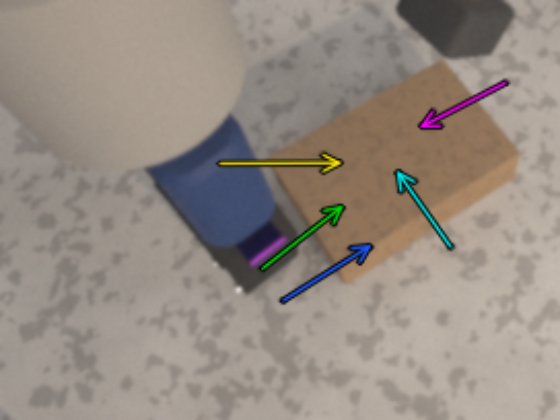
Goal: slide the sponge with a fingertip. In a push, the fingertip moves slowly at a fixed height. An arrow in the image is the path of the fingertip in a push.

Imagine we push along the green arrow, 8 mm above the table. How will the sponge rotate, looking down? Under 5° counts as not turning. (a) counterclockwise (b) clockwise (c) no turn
c
